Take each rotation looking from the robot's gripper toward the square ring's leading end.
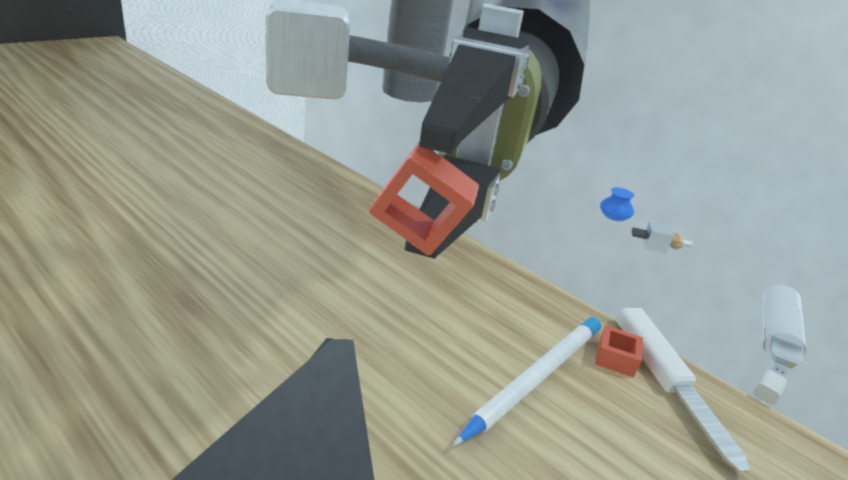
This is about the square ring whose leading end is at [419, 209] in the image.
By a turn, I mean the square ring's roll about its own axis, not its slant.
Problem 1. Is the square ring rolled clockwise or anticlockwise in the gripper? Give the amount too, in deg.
27° anticlockwise
